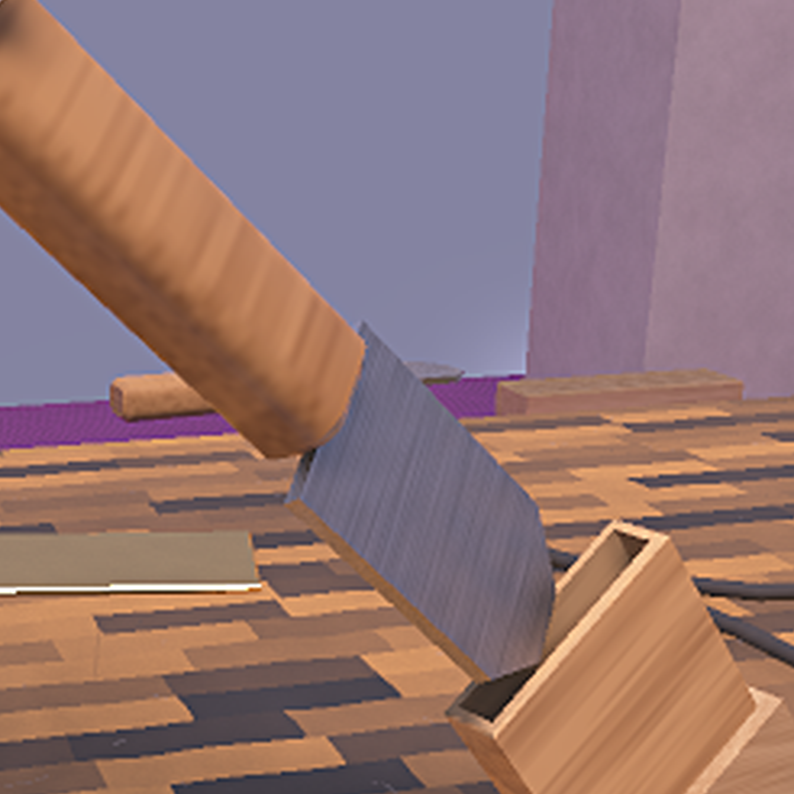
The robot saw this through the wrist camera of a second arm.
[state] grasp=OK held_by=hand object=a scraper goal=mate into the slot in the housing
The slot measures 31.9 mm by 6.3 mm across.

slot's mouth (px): x=554, y=623
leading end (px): x=544, y=627
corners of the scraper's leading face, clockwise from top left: x=549, y=593, x=557, y=591, x=539, y=662, x=532, y=664
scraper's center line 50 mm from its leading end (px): x=291, y=376
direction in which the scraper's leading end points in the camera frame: [0.69, 0.55, 0.47]
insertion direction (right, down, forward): [0.54, 0.60, 0.59]
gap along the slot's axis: 1.0 mm
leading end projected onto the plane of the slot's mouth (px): x=547, y=632
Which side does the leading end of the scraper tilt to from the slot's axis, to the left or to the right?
right
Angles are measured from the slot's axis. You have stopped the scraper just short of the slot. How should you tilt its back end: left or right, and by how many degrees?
Right, 11°
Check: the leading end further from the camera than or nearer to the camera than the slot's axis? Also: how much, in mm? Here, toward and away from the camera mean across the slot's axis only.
nearer, 0.8 mm
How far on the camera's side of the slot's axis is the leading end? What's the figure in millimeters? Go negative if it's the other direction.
0.8
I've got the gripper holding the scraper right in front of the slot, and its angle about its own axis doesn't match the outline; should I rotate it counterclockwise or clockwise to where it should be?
Rotate it 29° clockwise.
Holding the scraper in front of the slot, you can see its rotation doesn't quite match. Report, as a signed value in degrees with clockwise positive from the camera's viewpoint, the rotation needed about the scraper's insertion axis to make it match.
+29 degrees
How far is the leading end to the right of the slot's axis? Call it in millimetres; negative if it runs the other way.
-1.3
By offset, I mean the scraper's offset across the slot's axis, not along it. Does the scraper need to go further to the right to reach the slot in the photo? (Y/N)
Y
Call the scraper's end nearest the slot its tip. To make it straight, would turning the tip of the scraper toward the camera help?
No
